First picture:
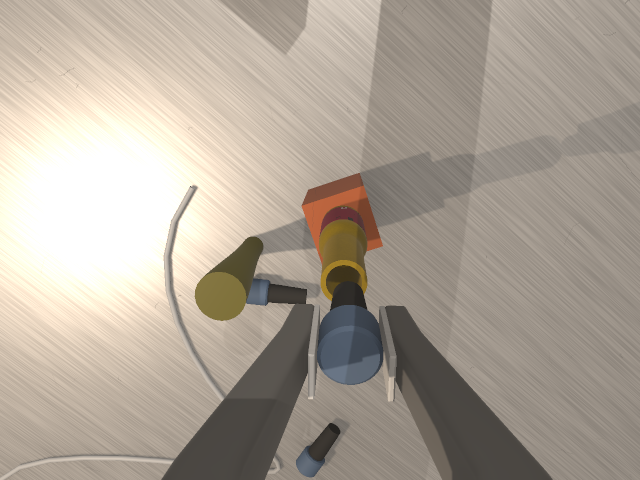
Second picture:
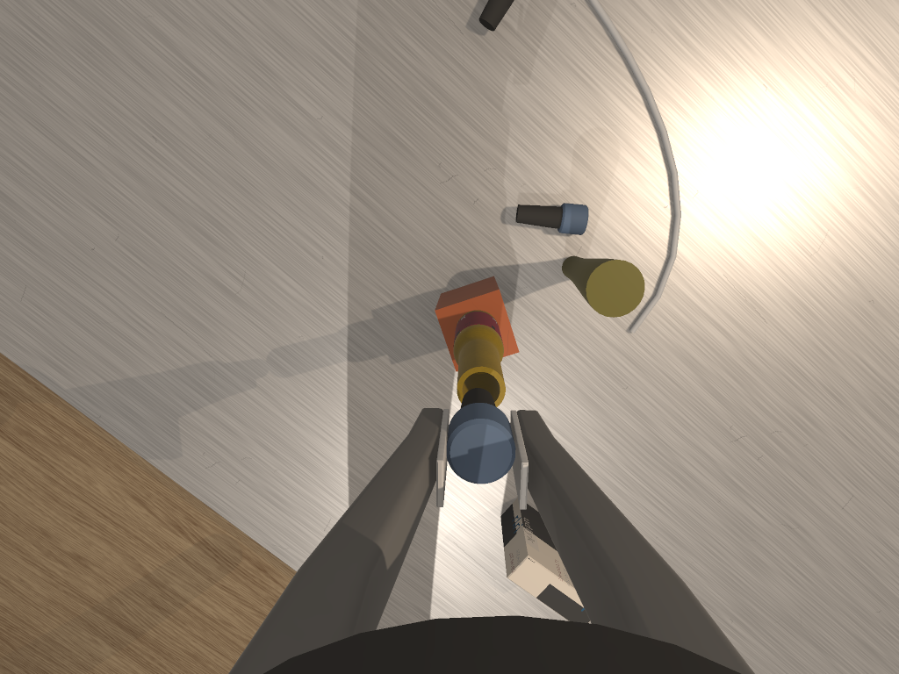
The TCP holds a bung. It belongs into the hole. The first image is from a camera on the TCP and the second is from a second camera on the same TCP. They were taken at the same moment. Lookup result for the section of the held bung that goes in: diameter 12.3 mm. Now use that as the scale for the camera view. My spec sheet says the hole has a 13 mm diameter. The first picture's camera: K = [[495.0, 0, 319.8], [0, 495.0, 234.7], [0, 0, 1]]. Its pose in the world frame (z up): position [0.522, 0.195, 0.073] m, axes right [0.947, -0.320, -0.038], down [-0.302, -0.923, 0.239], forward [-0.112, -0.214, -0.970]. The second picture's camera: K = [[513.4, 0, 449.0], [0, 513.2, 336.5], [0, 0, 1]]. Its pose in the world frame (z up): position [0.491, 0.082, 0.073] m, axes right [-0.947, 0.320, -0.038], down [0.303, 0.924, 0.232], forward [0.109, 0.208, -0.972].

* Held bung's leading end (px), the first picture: (348, 295)
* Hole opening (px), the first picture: (343, 282)
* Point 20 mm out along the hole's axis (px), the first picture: (344, 303)
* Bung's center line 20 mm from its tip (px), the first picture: (349, 322)
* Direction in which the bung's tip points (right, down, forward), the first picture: [0.04, -0.29, 0.96]
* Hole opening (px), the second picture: (481, 389)
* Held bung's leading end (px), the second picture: (477, 403)
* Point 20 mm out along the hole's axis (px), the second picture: (482, 411)
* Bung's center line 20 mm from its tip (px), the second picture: (479, 425)
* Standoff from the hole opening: 13 mm
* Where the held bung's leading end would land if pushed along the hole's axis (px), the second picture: (477, 389)
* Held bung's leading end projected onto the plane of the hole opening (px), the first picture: (347, 282)

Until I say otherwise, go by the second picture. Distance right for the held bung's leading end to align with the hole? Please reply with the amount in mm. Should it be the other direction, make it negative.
1

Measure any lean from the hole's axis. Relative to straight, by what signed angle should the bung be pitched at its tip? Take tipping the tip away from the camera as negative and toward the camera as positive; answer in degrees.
+3°

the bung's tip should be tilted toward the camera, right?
yes
